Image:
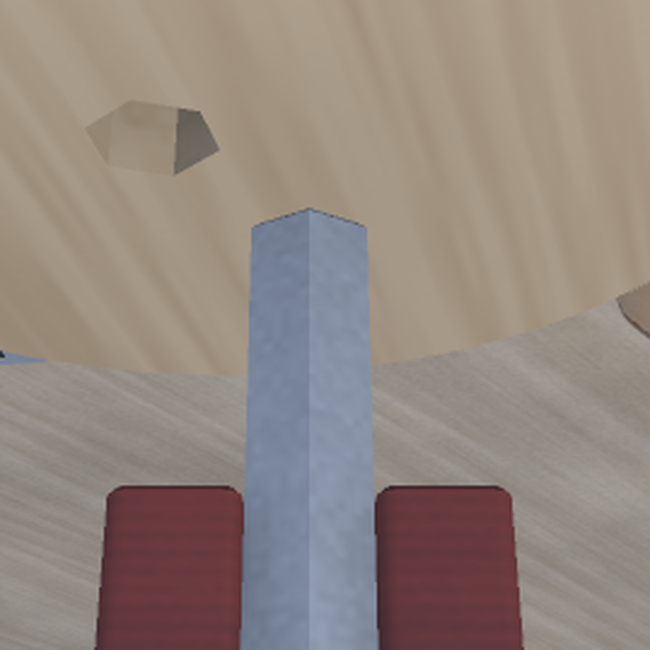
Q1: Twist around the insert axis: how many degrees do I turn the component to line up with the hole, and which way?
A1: 13.7°, counterclockwise
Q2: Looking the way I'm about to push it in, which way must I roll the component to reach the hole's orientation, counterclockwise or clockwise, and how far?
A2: Counterclockwise, 13.7°.
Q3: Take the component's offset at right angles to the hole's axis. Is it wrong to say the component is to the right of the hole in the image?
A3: No
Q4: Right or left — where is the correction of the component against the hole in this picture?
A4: Left
